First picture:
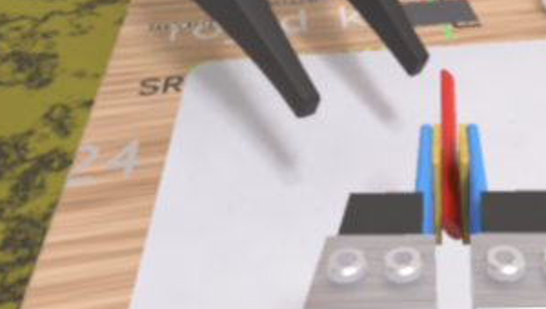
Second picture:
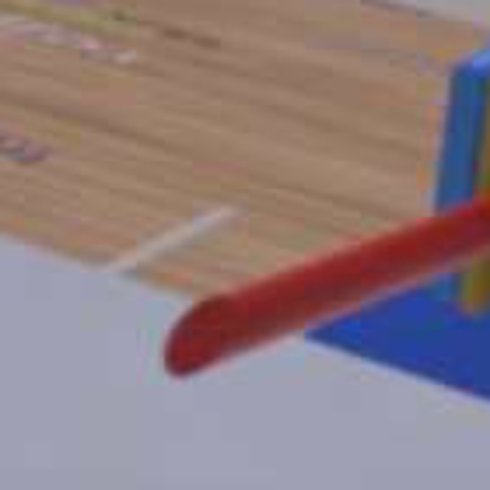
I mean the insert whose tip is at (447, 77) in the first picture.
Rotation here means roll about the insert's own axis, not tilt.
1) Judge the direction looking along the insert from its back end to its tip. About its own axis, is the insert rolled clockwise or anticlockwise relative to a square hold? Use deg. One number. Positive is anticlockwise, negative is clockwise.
+27.7

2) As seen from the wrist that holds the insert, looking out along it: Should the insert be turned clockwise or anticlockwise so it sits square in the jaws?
clockwise

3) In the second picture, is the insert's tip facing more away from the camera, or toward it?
toward

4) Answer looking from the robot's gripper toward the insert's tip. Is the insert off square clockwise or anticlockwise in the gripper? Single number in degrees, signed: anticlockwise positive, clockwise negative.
+27.7
